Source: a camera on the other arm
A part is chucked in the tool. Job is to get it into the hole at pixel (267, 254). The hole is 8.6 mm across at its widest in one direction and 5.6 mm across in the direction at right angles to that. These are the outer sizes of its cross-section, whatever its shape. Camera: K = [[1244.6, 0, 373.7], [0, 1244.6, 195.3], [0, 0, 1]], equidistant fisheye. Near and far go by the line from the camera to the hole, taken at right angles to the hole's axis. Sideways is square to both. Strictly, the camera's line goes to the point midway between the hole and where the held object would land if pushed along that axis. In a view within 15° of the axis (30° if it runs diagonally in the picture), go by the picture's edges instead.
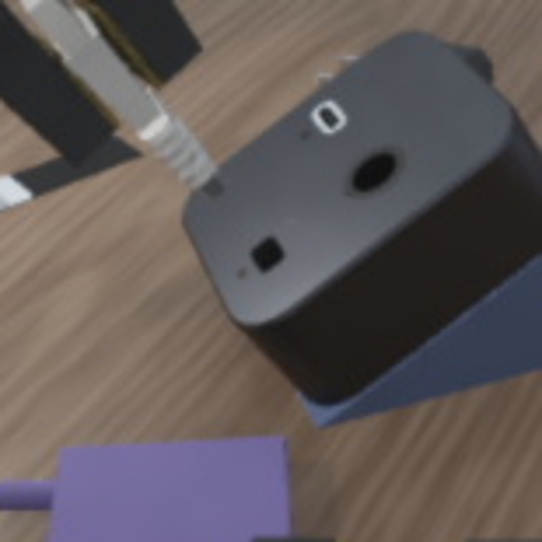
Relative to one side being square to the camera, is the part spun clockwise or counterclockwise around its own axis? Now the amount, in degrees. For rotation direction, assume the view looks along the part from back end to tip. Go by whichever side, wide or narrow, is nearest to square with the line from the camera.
Hard to tell from this view: probably between 31.0 degrees clockwise and 3.0 degrees counterclockwise. A closer look or another angle would help.
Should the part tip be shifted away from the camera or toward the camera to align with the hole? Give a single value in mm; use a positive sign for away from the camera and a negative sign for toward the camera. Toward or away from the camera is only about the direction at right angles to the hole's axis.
-13.2
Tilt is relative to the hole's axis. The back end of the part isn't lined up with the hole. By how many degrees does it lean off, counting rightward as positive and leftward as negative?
-2.3°
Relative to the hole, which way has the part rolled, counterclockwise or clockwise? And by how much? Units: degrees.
Can't tell exactly from this view: somewhere between 27.0 degrees clockwise and 6.0 degrees counterclockwise. I'd look again from closer, or from another side.
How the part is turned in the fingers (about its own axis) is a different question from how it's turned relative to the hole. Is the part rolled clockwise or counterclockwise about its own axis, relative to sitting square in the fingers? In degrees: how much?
Unclear from this view: somewhere between 35.0 degrees clockwise and 1.0 degrees clockwise. A closer look or another angle would help.
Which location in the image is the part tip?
(213, 186)
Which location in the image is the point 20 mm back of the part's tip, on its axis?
(145, 113)
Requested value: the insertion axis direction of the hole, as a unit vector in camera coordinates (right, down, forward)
[0.49, 0.65, 0.59]
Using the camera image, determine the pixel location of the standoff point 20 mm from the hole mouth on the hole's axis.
(203, 179)
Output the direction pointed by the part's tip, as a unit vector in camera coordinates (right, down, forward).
[0.52, 0.62, 0.59]
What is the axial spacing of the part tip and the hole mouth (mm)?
9.7 mm
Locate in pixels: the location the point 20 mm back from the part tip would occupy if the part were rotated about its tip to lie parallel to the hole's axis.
(149, 110)
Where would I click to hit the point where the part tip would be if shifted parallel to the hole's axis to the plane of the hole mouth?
(243, 221)
